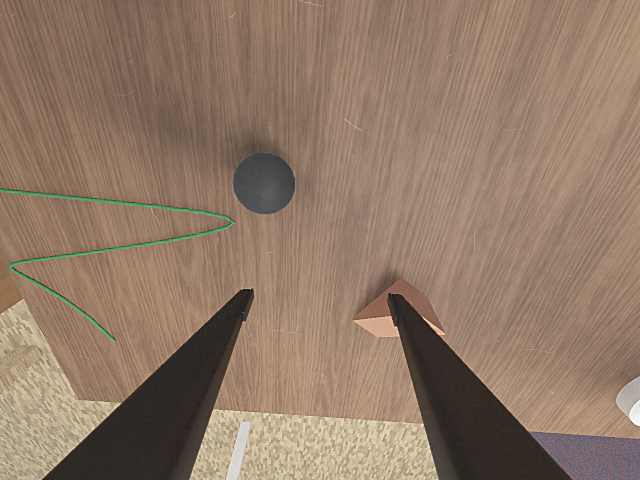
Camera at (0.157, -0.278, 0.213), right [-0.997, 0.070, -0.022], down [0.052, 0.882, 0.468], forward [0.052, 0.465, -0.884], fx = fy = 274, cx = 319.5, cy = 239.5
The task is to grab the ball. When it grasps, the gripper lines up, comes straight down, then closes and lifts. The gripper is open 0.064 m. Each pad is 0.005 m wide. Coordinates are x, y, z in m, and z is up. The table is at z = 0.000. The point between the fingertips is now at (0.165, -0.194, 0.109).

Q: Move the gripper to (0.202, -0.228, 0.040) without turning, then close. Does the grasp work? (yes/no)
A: no
